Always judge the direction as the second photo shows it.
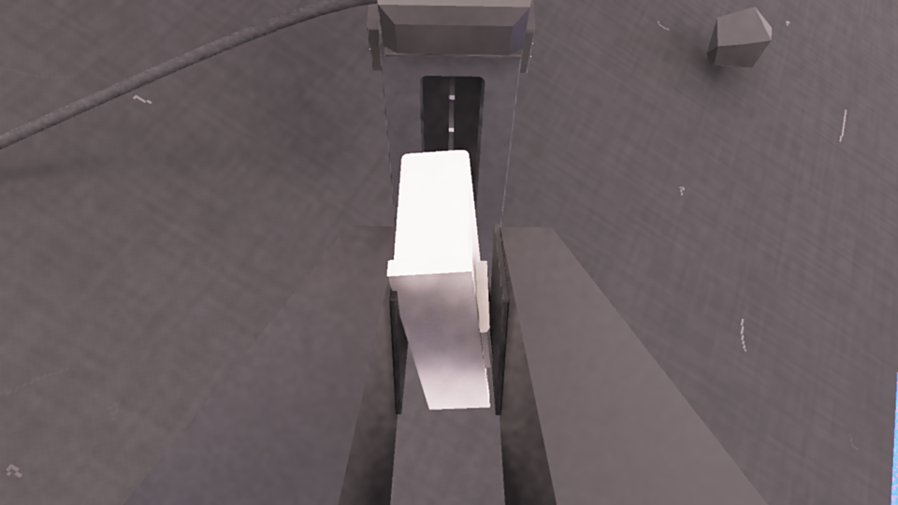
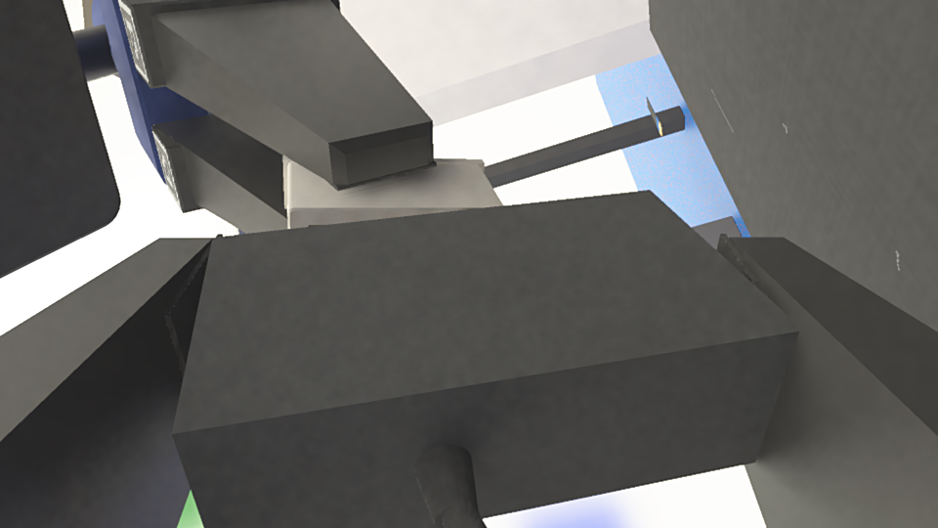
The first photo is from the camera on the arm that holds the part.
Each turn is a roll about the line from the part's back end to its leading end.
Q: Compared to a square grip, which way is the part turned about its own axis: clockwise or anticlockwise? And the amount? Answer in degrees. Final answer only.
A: 6 degrees clockwise
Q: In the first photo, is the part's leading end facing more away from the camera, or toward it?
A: Away
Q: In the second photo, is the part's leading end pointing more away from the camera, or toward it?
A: Toward
